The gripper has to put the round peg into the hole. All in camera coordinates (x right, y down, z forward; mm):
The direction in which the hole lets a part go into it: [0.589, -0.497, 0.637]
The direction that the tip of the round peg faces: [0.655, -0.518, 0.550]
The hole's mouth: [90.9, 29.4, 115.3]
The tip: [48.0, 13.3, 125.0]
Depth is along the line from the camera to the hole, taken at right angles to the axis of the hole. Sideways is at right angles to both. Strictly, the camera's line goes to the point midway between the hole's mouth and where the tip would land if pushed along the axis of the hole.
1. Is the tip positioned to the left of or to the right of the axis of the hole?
Left
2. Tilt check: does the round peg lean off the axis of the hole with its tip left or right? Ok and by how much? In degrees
Right, 5 degrees
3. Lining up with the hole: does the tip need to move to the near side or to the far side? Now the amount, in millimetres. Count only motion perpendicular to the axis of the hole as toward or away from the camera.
Far side, 10.7 mm
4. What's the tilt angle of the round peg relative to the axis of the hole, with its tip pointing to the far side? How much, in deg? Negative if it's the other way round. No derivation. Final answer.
-4
